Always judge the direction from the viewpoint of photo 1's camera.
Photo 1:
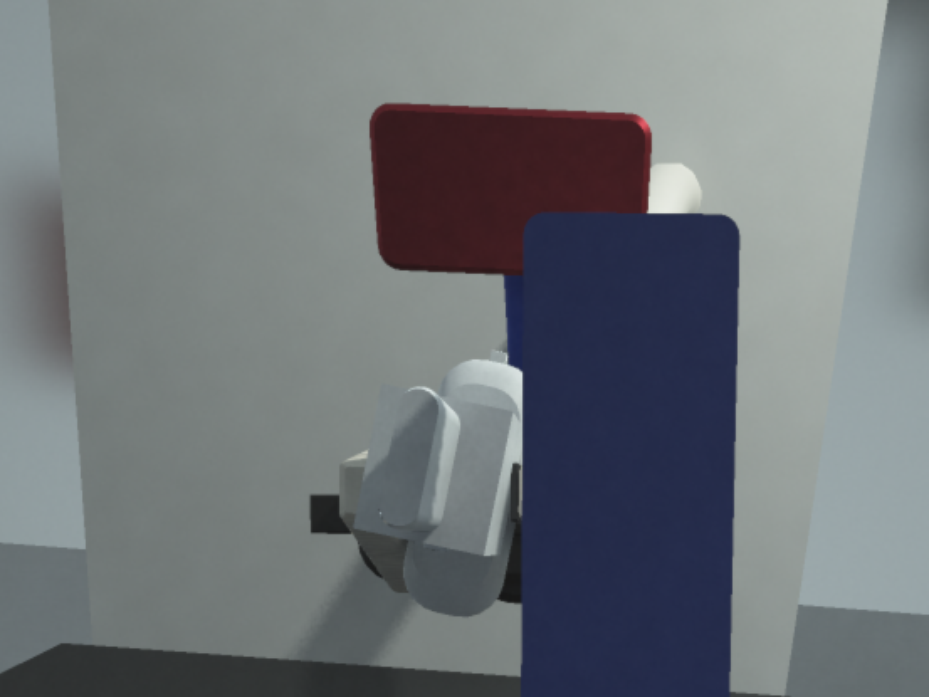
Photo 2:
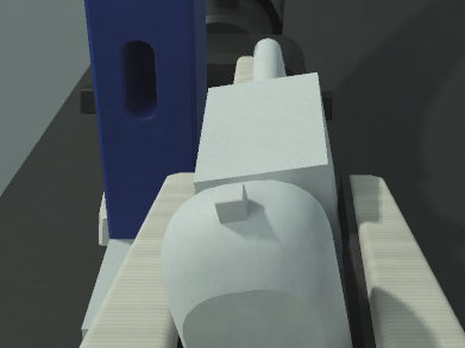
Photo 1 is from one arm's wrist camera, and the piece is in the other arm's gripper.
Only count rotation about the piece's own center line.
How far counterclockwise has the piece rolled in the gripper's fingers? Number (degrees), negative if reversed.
-11.2
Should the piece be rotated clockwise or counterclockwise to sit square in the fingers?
Counterclockwise
